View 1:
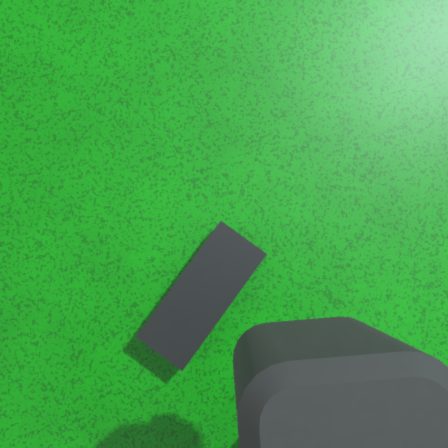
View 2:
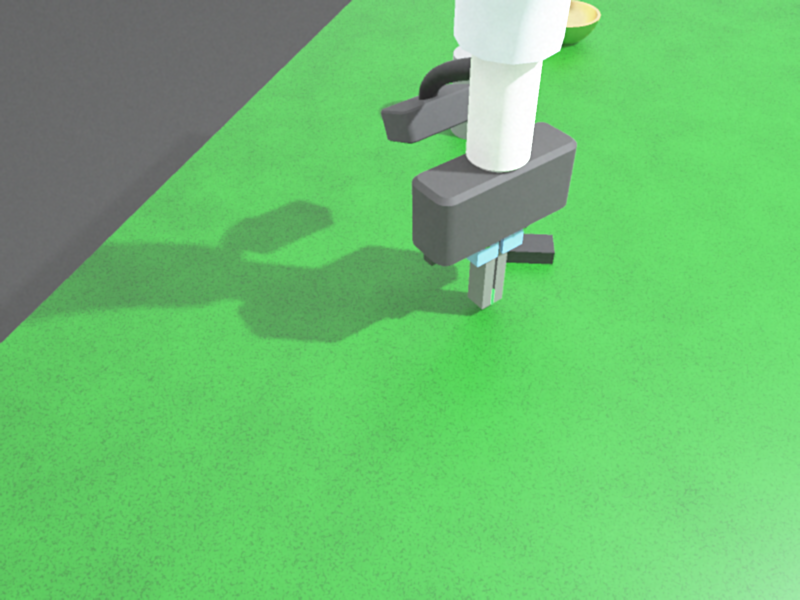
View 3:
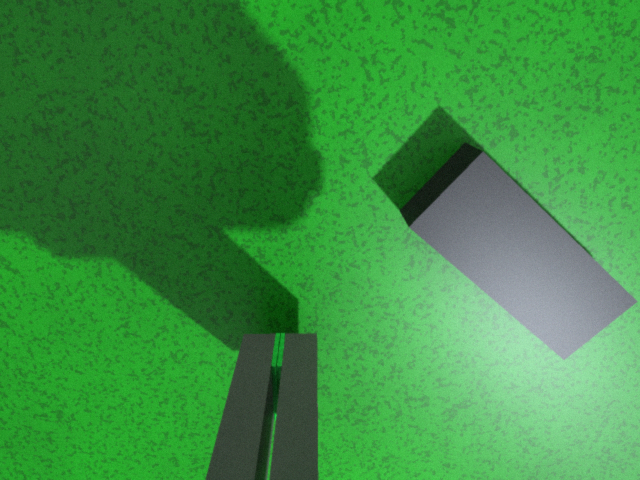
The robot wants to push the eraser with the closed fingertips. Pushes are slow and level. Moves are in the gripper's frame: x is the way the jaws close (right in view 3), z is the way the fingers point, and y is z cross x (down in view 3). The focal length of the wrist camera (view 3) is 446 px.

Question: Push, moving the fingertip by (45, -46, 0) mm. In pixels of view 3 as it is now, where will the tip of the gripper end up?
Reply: (460, 197)

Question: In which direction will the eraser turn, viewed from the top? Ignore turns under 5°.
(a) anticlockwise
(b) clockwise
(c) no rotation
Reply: b
